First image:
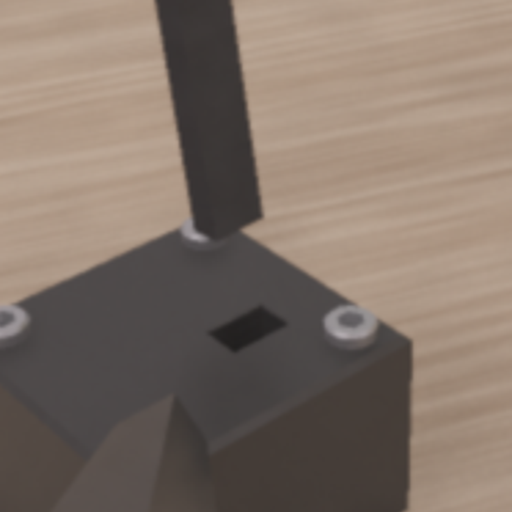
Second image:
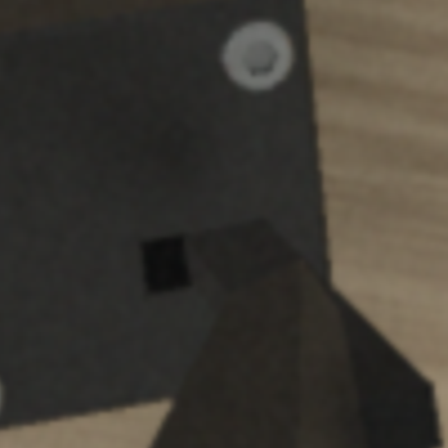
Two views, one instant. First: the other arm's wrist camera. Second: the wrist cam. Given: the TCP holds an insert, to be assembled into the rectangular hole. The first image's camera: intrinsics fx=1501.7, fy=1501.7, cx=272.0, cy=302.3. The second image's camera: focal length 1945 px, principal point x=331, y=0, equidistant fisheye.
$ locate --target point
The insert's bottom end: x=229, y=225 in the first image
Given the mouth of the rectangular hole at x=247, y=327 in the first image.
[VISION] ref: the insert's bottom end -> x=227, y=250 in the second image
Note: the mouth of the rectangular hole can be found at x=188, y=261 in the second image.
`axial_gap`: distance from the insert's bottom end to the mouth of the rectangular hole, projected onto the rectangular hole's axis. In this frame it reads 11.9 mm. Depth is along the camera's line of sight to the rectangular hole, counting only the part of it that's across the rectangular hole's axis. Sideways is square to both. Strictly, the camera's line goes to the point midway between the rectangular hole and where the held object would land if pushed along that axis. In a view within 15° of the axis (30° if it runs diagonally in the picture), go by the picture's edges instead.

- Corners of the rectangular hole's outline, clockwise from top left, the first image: x=206, y=331, x=260, y=304, x=288, y=323, x=234, y=351
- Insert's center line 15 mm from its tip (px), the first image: x=211, y=113
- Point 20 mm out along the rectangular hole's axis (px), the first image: x=240, y=192
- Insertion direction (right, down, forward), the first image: [0.03, 0.81, 0.58]
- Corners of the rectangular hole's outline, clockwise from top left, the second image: x=141, y=242, x=229, y=227, x=235, y=280, x=148, y=295
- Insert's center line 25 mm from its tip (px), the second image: x=284, y=316
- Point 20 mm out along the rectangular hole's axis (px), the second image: x=229, y=342
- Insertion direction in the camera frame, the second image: [-0.25, -0.24, 0.94]
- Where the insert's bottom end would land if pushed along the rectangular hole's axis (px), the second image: x=203, y=206
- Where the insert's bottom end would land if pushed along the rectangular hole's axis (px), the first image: x=233, y=302

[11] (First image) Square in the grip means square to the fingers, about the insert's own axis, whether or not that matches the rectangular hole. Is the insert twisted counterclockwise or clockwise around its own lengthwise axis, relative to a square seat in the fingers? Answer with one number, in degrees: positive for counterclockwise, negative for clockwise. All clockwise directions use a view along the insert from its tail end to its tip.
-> -24.2

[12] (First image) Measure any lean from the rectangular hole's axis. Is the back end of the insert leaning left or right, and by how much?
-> Left, 5.0°

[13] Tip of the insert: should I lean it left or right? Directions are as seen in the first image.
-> Left.

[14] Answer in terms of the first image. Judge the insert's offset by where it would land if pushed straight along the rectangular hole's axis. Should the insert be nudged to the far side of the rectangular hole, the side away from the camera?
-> No

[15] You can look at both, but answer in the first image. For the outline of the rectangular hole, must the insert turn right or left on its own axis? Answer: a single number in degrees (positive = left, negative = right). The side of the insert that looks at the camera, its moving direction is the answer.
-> 2.2

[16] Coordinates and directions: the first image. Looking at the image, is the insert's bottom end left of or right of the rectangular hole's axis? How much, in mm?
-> 2 mm left

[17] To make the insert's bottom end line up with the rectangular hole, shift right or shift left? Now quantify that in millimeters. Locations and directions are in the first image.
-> 2 mm right

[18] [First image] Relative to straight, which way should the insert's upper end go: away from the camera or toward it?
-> Its upper end should go toward the camera.

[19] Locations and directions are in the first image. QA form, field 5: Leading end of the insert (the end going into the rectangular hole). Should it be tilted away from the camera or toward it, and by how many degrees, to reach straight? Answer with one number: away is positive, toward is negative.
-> 7.0°
